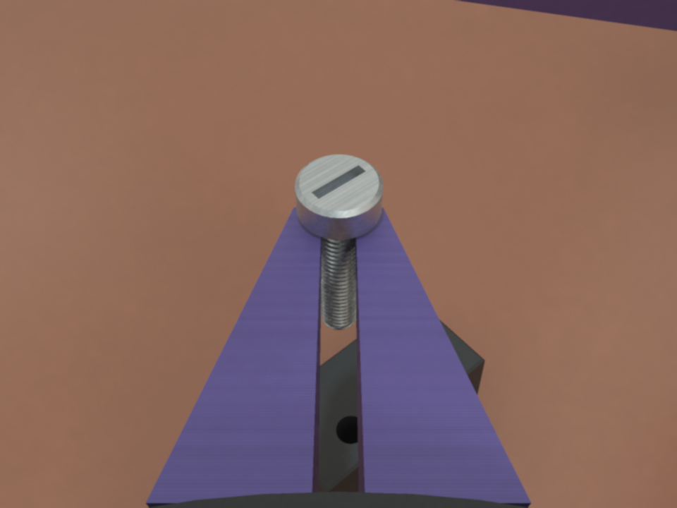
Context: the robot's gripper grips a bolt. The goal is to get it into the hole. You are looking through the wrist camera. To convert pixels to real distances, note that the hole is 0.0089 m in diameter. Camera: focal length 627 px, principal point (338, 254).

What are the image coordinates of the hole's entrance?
(350, 429)
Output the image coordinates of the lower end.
(338, 316)
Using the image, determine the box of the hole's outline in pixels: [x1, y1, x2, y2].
[335, 415, 365, 444]
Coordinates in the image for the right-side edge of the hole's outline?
(365, 427)
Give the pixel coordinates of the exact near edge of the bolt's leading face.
(341, 330)
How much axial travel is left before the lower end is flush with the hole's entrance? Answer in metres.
0.0625 m
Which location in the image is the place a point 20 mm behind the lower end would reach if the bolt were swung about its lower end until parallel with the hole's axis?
(331, 260)
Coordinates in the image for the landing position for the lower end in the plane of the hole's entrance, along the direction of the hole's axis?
(354, 429)
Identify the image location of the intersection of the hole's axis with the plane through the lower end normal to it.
(334, 316)
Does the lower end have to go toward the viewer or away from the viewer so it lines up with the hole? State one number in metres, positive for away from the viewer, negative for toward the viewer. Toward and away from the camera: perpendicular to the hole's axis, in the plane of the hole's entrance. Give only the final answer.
0.0001
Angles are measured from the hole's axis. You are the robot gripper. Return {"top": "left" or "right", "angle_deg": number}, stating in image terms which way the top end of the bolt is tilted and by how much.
{"top": "right", "angle_deg": 4}
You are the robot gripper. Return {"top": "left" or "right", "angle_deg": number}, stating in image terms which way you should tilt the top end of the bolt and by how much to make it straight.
{"top": "left", "angle_deg": 4}
